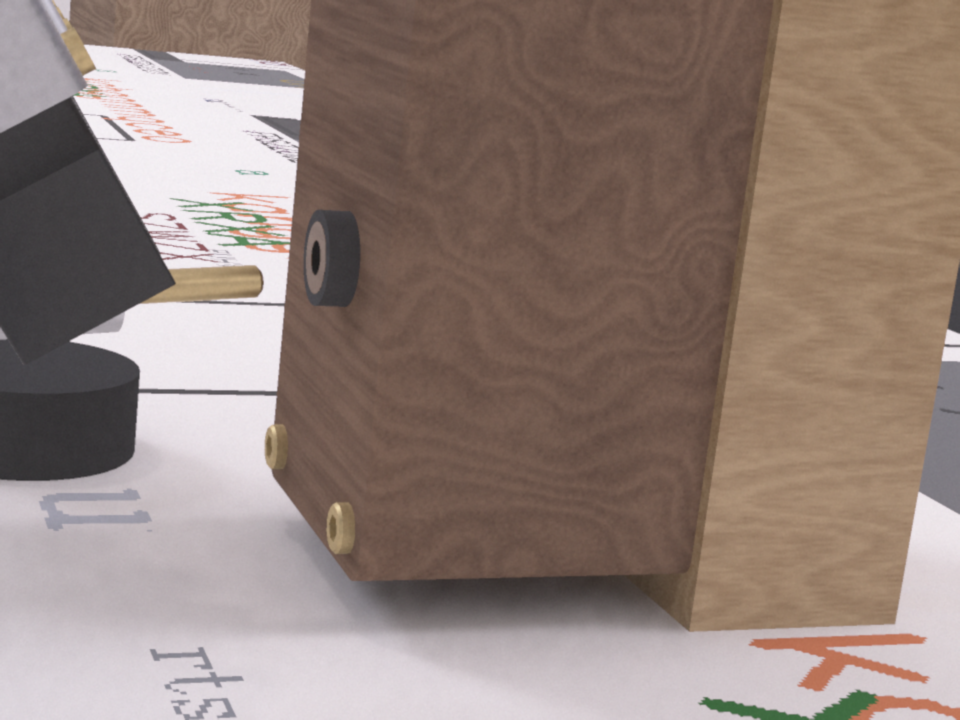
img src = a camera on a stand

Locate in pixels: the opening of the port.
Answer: (316, 257)
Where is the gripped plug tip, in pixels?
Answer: (259, 281)
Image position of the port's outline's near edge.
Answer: (320, 257)
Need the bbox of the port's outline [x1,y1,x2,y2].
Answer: [311, 240, 320, 275]
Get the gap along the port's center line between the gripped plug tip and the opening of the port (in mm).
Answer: 7 mm
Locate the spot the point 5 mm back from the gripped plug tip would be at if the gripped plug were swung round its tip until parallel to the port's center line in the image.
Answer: (219, 279)
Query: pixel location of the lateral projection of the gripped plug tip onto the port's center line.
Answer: (261, 255)
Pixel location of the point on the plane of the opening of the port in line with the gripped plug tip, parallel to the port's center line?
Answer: (314, 283)
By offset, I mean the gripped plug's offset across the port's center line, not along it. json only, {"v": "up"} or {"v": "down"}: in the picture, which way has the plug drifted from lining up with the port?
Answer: {"v": "down"}
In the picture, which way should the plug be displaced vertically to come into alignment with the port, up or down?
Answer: Up
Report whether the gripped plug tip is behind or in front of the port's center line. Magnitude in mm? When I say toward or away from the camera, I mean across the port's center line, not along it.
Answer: 0 mm
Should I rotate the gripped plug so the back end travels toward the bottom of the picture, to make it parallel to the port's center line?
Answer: no
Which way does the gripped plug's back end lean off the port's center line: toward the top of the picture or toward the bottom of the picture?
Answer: down
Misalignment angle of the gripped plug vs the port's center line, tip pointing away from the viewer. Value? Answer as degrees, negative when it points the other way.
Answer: 6
